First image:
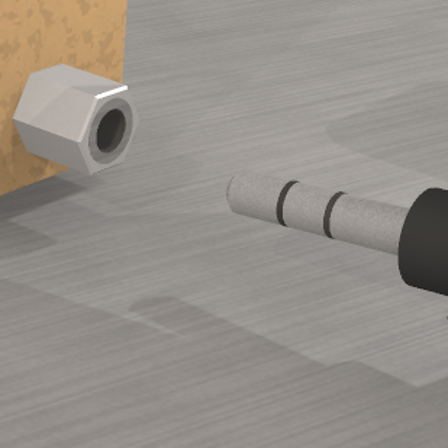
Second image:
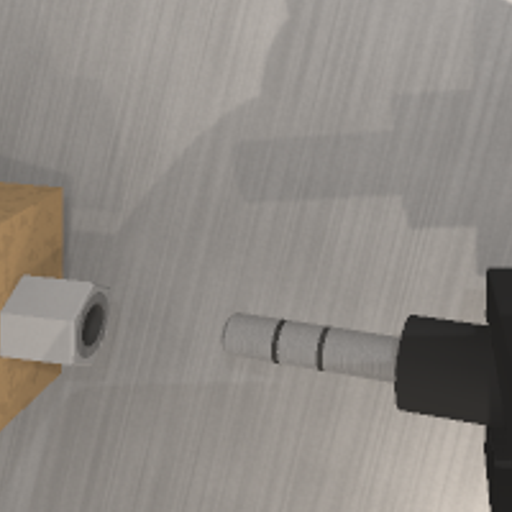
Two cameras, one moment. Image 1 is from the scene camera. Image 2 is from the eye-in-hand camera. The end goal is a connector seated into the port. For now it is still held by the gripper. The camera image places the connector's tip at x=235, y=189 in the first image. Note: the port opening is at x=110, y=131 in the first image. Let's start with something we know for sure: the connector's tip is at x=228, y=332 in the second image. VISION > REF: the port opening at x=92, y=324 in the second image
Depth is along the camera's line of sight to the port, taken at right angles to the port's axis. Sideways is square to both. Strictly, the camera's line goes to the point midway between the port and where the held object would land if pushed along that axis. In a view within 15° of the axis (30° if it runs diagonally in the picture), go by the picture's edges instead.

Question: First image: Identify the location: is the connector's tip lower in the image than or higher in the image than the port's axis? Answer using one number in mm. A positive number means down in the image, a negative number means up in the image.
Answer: 1.9
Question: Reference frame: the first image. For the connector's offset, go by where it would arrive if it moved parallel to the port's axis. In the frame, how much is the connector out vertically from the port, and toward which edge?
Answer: 1.9 mm, toward the bottom edge
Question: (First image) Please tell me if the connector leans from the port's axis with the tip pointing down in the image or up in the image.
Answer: down
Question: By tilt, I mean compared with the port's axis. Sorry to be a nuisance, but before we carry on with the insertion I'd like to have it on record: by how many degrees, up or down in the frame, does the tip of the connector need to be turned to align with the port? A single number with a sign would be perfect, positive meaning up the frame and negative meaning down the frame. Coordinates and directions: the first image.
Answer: +5°
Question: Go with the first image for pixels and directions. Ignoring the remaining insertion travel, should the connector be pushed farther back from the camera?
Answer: No.
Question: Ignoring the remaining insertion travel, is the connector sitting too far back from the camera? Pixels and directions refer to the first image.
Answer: Yes.
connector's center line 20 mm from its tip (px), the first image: x=358, y=220
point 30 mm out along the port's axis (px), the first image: x=280, y=191
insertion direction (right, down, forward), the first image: [-0.79, -0.33, 0.52]
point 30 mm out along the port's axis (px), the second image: x=266, y=345
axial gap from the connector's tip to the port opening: 22.7 mm
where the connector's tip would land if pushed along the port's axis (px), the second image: x=99, y=317
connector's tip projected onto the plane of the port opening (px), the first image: x=110, y=144
